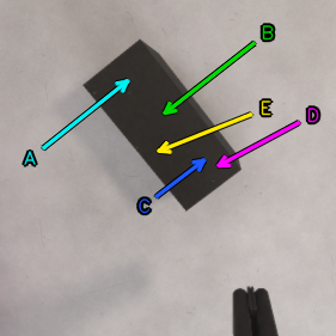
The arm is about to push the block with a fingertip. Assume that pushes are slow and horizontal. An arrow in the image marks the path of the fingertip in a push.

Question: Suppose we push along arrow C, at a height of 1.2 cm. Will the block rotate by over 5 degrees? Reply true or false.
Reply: true
